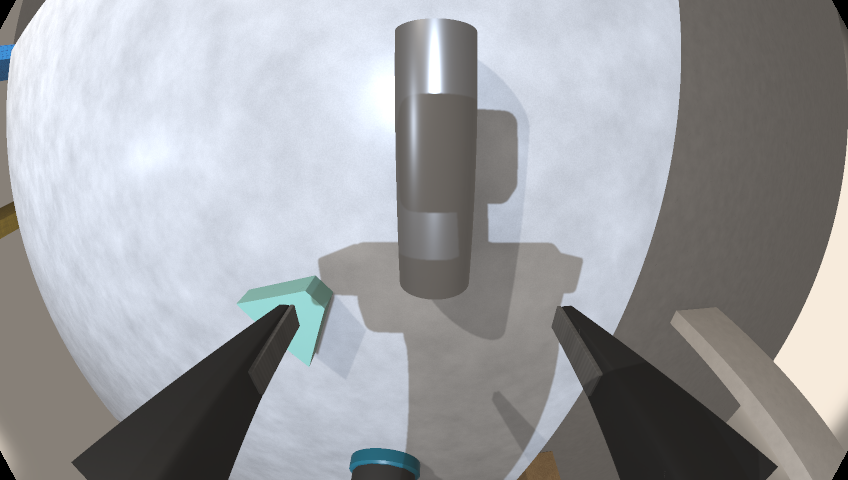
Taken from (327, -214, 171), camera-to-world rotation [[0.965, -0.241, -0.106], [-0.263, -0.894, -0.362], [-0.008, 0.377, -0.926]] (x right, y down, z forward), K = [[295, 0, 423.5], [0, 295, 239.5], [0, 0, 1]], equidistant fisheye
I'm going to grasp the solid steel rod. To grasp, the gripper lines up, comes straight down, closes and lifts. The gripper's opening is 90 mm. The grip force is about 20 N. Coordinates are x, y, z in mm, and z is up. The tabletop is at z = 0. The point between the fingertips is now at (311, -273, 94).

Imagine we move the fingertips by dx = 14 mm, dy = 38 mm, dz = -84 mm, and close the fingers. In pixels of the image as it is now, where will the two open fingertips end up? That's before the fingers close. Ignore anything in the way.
(351, 163) and (511, 164)

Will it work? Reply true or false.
true

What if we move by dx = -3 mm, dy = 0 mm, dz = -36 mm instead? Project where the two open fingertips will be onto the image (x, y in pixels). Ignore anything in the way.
(320, 269) and (518, 270)

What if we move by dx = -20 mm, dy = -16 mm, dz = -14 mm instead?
(289, 331) and (498, 337)
